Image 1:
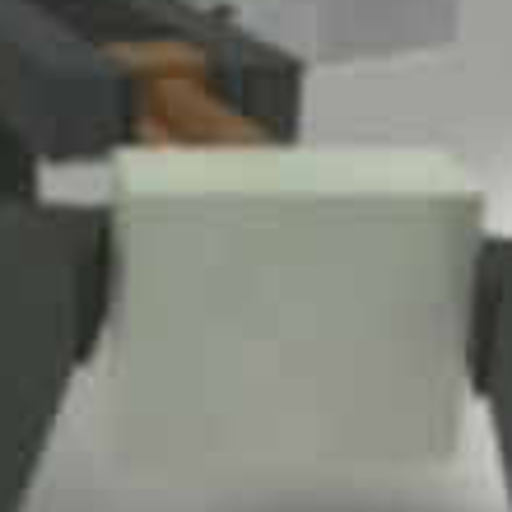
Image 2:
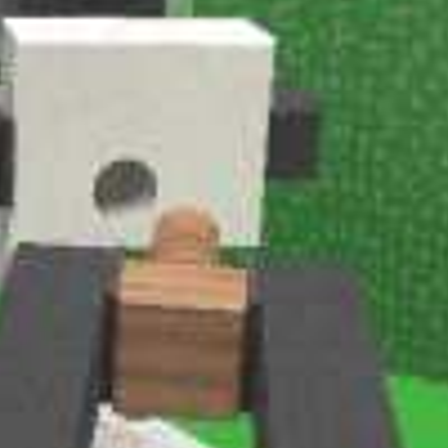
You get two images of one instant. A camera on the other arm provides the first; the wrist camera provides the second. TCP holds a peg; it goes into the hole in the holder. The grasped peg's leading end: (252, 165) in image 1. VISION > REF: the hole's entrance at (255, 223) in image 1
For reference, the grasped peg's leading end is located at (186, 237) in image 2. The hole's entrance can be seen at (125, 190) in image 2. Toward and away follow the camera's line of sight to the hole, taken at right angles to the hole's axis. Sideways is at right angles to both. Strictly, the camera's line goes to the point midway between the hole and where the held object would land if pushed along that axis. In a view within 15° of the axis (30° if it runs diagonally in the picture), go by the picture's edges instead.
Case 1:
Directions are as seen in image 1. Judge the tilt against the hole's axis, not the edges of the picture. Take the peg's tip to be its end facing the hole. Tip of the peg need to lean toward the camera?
Yes
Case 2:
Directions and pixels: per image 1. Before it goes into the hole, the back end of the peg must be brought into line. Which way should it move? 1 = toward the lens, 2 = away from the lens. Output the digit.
2
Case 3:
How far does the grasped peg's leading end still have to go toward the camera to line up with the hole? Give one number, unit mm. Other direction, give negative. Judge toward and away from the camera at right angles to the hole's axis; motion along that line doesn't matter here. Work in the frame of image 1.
+2.2
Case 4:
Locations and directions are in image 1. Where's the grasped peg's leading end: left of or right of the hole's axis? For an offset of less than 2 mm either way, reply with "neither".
right
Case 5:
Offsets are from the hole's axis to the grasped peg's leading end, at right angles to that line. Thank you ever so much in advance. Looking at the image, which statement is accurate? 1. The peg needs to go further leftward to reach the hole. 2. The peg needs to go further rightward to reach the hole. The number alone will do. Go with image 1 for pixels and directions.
1
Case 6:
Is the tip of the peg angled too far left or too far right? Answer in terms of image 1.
Too far right
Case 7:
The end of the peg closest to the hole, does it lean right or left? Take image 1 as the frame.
It leans right.
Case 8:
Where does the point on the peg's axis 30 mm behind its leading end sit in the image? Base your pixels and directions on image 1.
(164, 104)
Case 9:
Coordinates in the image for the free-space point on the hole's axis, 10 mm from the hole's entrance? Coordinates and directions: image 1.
(240, 195)
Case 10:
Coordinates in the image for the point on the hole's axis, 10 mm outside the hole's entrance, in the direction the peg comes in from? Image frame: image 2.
(139, 211)
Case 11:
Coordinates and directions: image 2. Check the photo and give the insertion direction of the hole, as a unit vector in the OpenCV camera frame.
[-0.20, -0.26, 0.94]
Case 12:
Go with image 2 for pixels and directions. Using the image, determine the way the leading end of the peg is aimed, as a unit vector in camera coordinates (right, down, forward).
[0.06, -0.26, 0.96]
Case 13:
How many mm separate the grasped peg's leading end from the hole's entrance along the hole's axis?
22.1 mm
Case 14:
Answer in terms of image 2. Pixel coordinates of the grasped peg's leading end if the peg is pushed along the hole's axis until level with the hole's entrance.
(150, 189)
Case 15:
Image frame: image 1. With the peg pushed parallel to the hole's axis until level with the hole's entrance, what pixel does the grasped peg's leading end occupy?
(287, 224)
